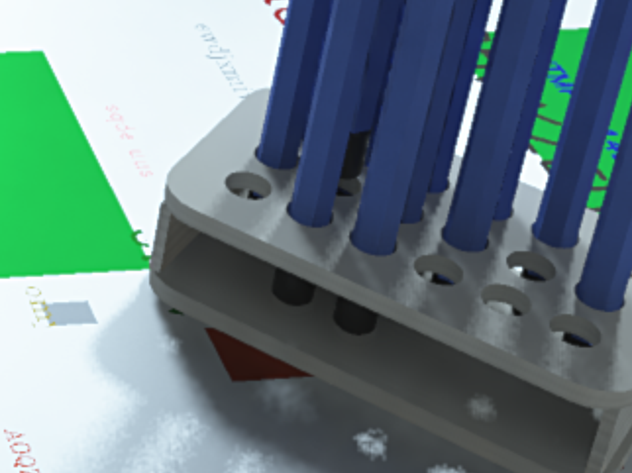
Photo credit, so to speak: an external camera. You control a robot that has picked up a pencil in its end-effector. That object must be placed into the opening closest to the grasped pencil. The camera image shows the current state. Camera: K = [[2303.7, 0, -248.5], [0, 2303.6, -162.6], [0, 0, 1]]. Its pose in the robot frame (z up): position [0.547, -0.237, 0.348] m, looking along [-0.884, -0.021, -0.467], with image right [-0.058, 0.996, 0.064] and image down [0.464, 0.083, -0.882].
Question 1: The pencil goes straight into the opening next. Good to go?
Yes. It's lined up and straight, so push it straight in.

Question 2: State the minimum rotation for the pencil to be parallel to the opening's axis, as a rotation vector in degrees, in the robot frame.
[0, 0, 0]

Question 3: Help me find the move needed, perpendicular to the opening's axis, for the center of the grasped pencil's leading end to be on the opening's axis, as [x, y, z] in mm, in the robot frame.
[0.1, 0.2, 0.0]

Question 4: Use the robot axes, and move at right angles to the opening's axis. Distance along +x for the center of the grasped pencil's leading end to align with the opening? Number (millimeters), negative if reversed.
0.1
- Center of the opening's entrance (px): (337, 182)
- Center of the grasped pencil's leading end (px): (340, 170)
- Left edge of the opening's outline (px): (314, 176)
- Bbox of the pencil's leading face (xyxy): [323, 160, 356, 180]
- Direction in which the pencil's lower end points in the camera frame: [-0.06, 0.88, 0.47]
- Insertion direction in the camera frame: [-0.06, 0.88, 0.47]
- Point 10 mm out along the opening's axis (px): (345, 147)
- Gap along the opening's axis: 3.5 mm
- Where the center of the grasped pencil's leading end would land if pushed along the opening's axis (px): (337, 182)
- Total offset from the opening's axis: 0.2 mm
